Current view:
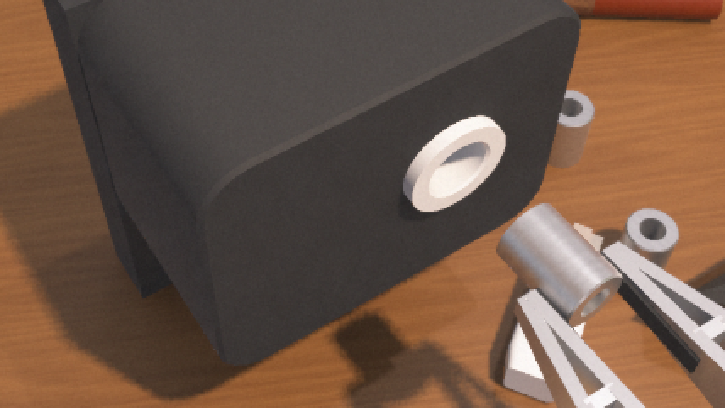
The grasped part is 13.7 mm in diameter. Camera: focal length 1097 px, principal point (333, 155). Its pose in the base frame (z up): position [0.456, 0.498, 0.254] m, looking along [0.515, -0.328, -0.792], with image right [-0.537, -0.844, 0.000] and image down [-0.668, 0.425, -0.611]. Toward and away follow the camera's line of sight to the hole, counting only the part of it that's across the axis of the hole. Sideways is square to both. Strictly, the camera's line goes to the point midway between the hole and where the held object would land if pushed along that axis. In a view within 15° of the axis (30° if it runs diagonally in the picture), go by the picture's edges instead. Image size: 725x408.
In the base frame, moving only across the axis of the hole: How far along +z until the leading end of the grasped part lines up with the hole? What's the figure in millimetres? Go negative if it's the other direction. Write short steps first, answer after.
Move right ≈ -1.7 mm, along [0.00, -0.88, 0.47]
Move farther from the camera ≈ 5.6 mm, along [0.00, -0.47, -0.88]
z: -1.7 × 0.47 + 5.6 × -0.88 = -5.7 mm
Answer: -5.7

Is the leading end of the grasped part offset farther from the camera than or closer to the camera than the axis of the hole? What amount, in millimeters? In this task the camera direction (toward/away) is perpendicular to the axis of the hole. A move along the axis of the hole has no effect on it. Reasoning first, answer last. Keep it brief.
Leading end at (524, 229), hole at (459, 170)
Gap along the axis ≈ 21.1 mm
Pushed straight in, it lands at (457, 155)
Its miss has a component of 12.5 px closer to the camera
Scale that way ≈ 2.23 px/mm
Offset = 12.5 / 2.23 = 5.6 mm
Answer: closer, 5.6 mm

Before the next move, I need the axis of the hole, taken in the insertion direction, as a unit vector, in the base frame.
[1.00, 0.00, 0.00]

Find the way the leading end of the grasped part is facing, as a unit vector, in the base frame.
[1.00, 0.06, 0.01]

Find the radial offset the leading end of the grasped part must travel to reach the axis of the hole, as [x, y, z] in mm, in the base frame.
[0.0, -1.1, -5.7]

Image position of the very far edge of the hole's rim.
(469, 181)

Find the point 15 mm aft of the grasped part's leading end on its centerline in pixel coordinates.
(579, 286)

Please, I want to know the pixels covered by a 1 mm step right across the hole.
4.9

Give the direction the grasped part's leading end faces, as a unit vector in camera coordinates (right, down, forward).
[-0.58, -0.65, 0.49]
